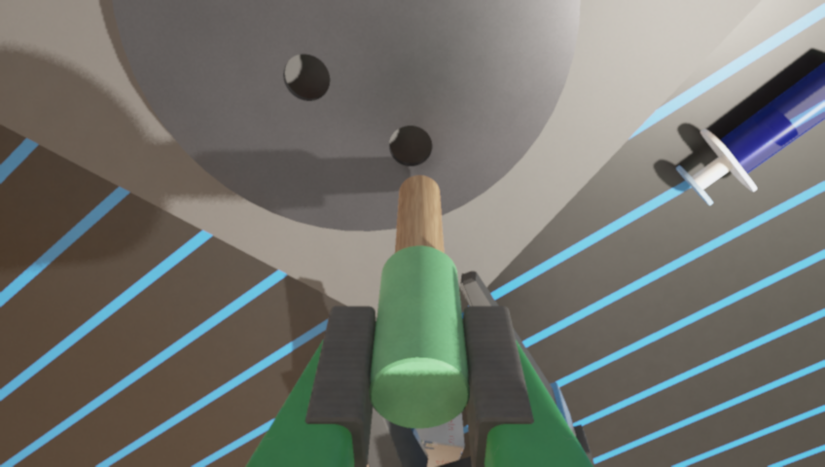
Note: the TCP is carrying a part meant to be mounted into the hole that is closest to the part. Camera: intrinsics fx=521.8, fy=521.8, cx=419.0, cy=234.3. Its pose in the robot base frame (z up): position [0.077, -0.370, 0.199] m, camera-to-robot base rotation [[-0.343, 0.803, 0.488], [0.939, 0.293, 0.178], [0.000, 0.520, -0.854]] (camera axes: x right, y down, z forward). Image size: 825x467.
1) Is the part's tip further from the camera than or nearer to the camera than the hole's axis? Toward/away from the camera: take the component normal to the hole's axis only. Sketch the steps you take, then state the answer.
Leading end at (419, 193), hole at (410, 146)
Gap along the axis ≈ 16.0 mm
Pushed straight in, it lands at (419, 173)
Its miss has a component of 27.2 px further from the camera
Scale that way ≈ 2.61 px/mm
Offset = 27.2 / 2.61 = 10.4 mm
=> further
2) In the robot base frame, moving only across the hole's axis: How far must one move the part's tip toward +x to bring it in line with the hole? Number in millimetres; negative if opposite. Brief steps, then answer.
Move to the right ≈ -3.3 mm, along [-0.32, 0.95, 0.00]
Move further from the camera ≈ -10.4 mm, along [0.95, 0.32, 0.00]
x: -3.3 × -0.32 + -10.4 × 0.95 = -8.8 mm
=> -8.8
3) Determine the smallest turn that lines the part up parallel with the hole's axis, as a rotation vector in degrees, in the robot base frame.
[0, 0, 0]
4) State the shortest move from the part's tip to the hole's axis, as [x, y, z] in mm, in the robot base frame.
[-8.8, -6.5, 0.0]
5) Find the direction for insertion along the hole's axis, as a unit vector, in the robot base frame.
[0.00, 0.00, -1.00]
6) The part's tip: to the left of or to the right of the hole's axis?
right
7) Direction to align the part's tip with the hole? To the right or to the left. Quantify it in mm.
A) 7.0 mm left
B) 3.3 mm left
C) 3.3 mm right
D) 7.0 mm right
B
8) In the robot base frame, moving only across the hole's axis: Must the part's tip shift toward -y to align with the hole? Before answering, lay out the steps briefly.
Move to the right ≈ -3.3 mm, along [-0.32, 0.95, 0.00]
Move further from the camera ≈ -10.4 mm, along [0.95, 0.32, 0.00]
y: -3.3 × 0.95 + -10.4 × 0.32 = -6.5 mm
=> yes
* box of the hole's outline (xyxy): [389, 125, 432, 166]
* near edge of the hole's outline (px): (410, 125)
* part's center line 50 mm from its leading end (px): (419, 283)
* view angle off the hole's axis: 22 degrees
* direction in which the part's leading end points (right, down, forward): [0.00, -0.52, 0.85]
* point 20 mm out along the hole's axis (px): (409, 170)
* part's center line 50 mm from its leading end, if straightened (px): (419, 283)
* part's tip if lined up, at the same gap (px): (409, 164)
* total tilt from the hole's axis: 0 degrees
